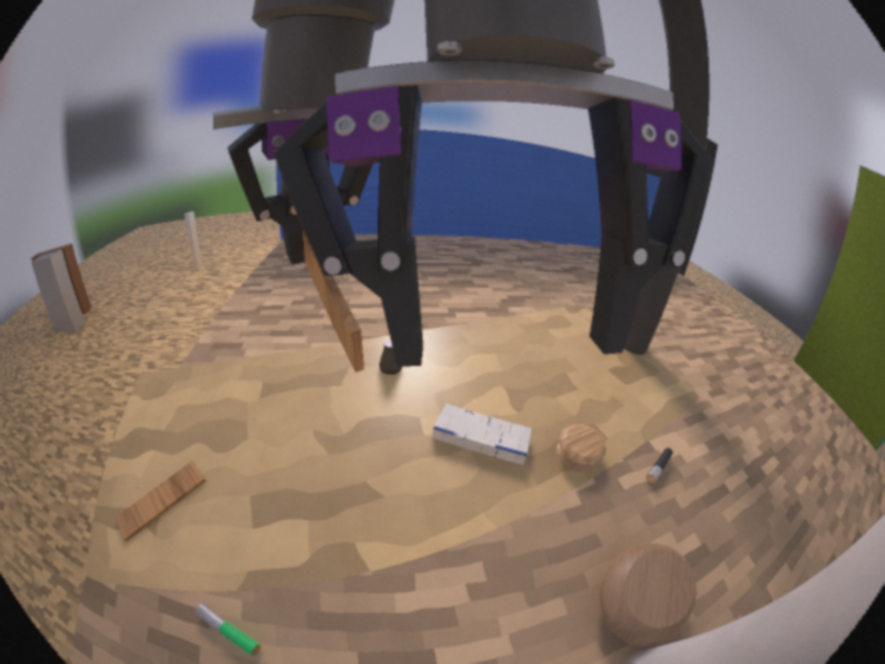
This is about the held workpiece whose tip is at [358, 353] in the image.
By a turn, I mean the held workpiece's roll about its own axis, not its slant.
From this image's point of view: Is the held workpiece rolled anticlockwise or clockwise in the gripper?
anticlockwise
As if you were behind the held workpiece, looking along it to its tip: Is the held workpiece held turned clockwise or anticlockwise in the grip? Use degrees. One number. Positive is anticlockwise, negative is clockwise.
-5.2
